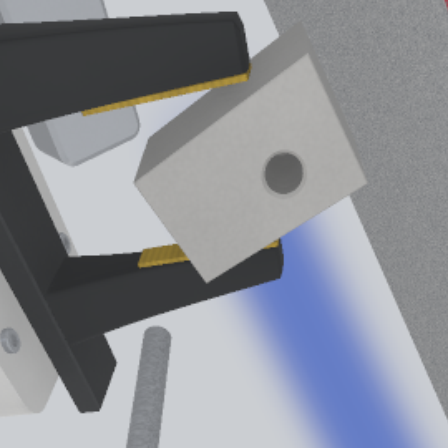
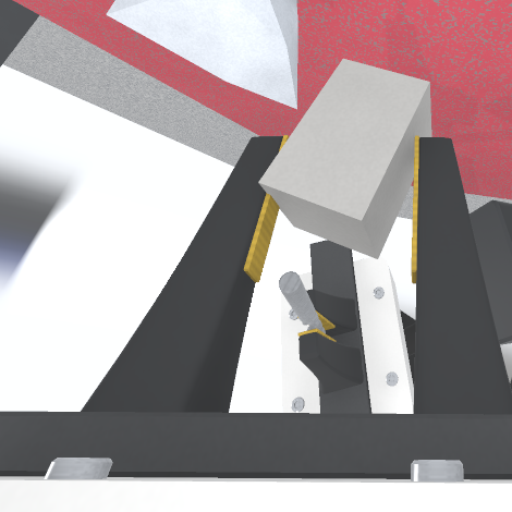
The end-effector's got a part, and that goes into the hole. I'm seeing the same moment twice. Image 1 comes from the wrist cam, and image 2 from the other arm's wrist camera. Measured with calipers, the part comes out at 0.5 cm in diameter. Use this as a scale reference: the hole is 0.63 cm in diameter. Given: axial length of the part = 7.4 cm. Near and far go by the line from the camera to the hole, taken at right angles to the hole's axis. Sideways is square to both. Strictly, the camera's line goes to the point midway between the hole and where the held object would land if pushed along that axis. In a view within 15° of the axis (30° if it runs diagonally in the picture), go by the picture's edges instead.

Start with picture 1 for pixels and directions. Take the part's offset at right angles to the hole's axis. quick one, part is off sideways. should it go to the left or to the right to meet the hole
to the right
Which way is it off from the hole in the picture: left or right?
Left
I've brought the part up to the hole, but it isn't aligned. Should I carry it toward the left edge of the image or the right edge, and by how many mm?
The right edge, 19.1 mm
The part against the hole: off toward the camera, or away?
away
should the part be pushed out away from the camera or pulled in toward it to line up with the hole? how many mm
pulled in toward the camera, 25.7 mm
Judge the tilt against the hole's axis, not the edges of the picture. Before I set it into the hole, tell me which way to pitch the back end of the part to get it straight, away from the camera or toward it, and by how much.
Toward the camera by 8°
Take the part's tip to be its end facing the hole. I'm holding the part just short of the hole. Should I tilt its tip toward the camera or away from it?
Away from the camera.
